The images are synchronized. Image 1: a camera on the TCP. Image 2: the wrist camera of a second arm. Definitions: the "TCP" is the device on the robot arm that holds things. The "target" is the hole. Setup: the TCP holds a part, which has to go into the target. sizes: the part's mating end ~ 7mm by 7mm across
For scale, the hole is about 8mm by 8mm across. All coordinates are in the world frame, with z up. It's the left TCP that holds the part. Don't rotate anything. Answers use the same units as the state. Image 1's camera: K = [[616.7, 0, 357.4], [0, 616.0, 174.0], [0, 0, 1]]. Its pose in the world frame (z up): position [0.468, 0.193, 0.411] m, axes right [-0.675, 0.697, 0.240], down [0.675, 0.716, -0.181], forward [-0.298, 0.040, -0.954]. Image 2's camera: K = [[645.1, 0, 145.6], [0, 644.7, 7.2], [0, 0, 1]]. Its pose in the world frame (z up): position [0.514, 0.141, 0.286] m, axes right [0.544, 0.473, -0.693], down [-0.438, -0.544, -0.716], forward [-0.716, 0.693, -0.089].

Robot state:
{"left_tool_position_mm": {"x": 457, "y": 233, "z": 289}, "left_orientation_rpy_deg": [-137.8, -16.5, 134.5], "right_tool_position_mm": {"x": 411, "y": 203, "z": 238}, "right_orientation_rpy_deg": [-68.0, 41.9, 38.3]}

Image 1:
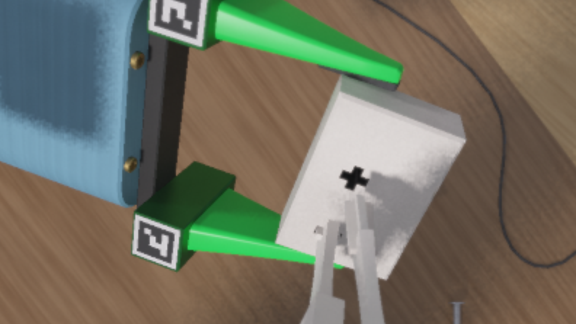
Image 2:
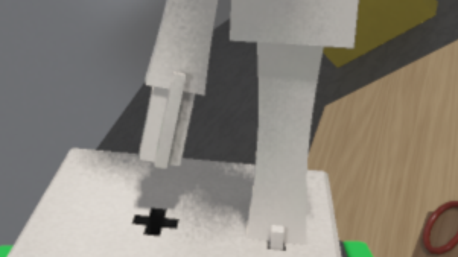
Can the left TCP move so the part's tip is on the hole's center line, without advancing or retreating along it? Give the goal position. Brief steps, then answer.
Now at {"x": 457, "y": 233, "z": 289}
Move by {"x": 1, "y": -1, "z": 0}
x: 457 + 1 = 458
y: 233 - 1 = 232
z: 289 + 0 = 289
=> {"x": 458, "y": 232, "z": 289}
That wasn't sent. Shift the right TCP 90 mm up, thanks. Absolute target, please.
{"x": 411, "y": 203, "z": 328}
